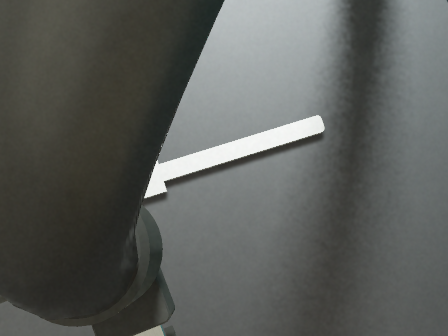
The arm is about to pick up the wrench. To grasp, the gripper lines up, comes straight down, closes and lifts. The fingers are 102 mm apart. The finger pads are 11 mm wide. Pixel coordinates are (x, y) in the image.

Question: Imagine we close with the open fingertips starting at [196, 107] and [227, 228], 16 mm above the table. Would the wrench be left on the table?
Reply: Yes.
